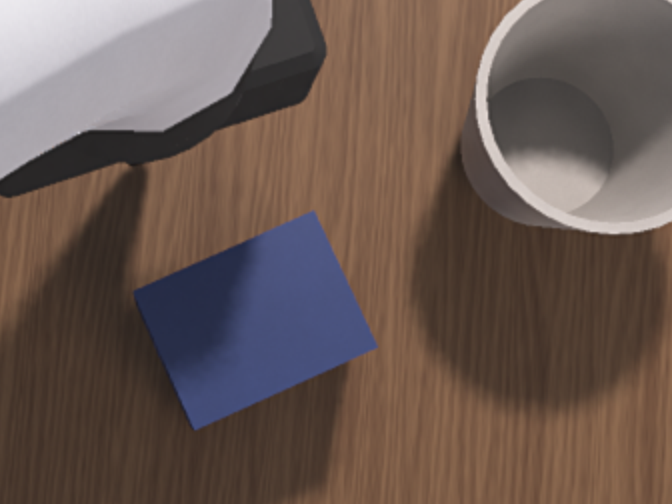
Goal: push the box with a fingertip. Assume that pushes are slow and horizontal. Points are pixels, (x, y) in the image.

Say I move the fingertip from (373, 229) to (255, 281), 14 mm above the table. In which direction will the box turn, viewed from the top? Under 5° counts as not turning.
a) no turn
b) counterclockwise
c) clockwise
b
